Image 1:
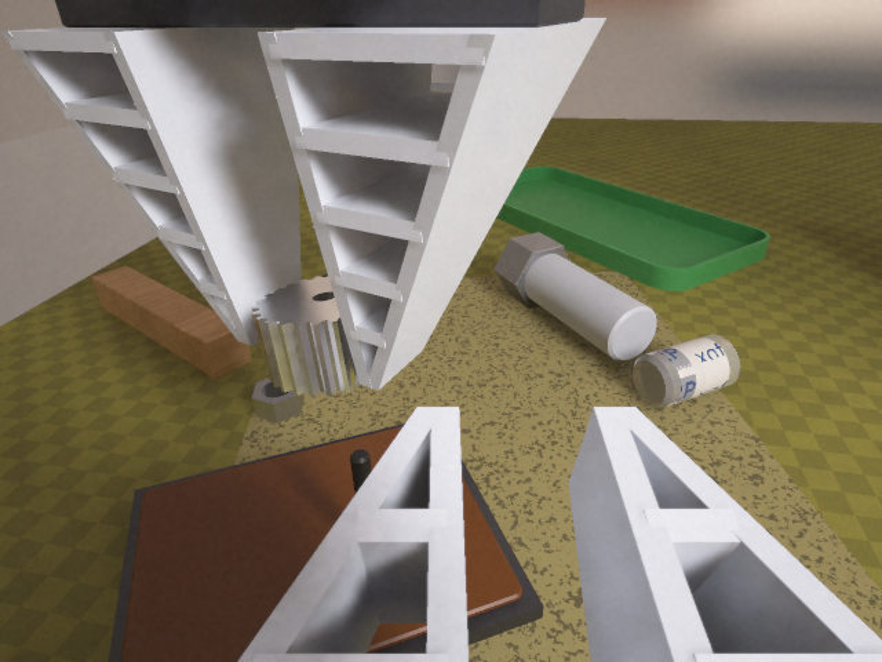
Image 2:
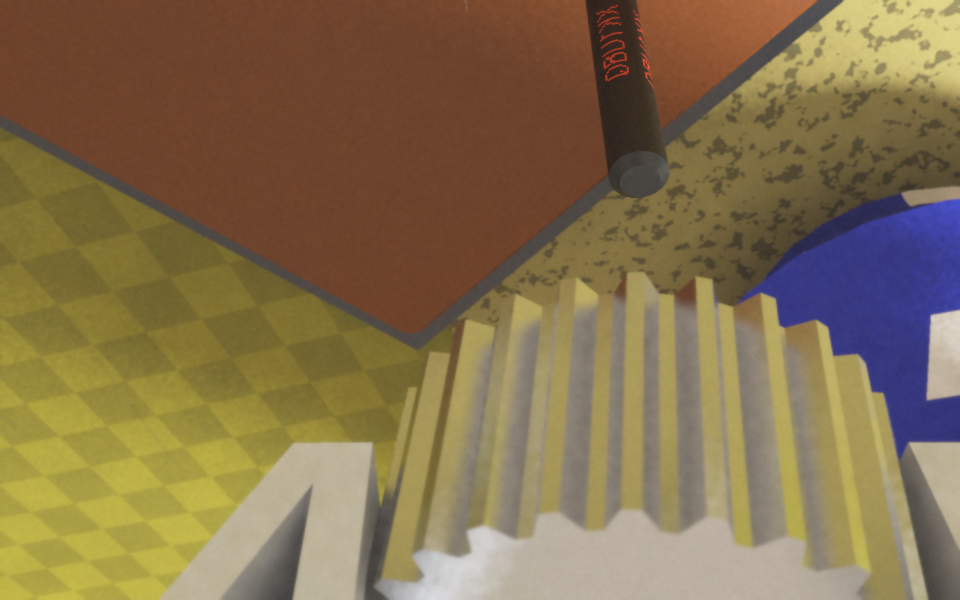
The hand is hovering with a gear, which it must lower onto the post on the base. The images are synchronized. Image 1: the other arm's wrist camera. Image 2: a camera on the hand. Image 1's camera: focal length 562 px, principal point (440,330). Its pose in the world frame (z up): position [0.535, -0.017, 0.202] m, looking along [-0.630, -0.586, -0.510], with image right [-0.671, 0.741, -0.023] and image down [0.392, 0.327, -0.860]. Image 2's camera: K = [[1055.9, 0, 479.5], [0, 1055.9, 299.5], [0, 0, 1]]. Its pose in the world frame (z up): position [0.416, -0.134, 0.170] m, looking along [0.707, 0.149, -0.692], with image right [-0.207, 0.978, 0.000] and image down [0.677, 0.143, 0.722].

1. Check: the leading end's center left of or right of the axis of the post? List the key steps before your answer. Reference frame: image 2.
Leading end at (638,452), post at (640,181)
Gap along the axis ≈ 28.1 mm
Pushed straight on, it lands at (604,182)
Its miss has a component of 35.5 px left
Scale that way ≈ 11.82 px/mm
Offset = 35.5 / 11.82 = 3.0 mm
Answer: Left

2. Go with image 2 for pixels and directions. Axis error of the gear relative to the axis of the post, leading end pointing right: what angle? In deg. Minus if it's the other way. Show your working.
Leading end at (638,452)
10 mm back along its center line: (637,582)
If it were straight, that would be at (655,588)
The difference has a component of 17.2 px left
At about 16.67 px/mm, that's 17.2 / 16.67 = 1.0 mm
Its rear end leans asin(1.0 / 10) = 6° that way, so its leading end points right
Answer: 6

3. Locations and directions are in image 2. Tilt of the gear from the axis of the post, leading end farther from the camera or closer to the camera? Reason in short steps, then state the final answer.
If it were straight, the gear would be seen about 55° from end-on
It's seen about 51° from end-on
Its rear end leans 55 - 51 = 4° closer to the camera, so its leading end points farther from the camera
Answer: Farther
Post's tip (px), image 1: (359,453)
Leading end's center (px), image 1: (337,361)
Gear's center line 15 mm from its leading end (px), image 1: (326,302)
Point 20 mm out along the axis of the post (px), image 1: (351,392)
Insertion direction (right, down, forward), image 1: [0.02, 0.86, 0.51]
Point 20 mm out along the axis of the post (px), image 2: (669,359)
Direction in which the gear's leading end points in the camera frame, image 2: [0.12, -0.68, 0.73]
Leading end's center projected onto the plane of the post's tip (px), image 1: (350,450)

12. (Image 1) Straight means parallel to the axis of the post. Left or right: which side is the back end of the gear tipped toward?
Left

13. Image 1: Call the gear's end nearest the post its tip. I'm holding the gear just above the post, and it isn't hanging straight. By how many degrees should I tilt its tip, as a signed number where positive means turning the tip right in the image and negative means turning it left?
-3°
